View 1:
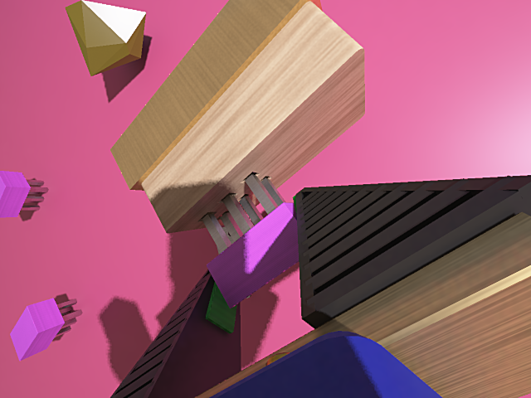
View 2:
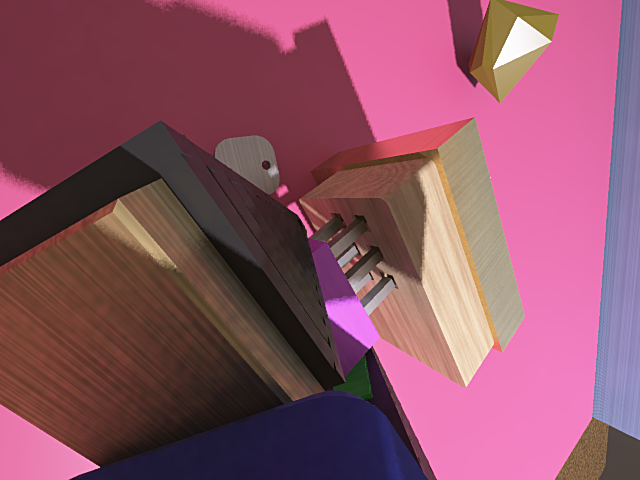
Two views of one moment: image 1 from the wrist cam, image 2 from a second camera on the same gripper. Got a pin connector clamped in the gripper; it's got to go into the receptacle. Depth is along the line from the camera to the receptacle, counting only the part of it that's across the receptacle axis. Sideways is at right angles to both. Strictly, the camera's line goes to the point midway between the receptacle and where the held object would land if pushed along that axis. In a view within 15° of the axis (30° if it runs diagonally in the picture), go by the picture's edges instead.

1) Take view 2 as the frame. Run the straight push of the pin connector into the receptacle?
Yes. It's lined up and straight, so push it straight in.

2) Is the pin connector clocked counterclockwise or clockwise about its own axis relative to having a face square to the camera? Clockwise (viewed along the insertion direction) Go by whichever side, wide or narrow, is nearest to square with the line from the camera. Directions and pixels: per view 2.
Clockwise
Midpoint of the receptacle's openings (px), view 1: (236, 198)
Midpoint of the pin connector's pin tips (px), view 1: (236, 198)
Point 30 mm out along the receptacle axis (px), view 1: (278, 262)
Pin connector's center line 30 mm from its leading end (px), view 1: (278, 262)
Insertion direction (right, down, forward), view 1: [-0.56, -0.78, 0.28]
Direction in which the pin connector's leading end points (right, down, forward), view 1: [-0.56, -0.78, 0.28]
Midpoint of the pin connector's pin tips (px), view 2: (364, 251)
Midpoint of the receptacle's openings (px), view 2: (363, 250)
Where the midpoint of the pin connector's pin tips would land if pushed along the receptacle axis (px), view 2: (364, 251)
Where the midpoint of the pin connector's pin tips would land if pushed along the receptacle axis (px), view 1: (236, 198)

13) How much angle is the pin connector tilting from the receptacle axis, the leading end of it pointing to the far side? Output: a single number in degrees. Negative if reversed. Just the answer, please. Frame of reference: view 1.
0
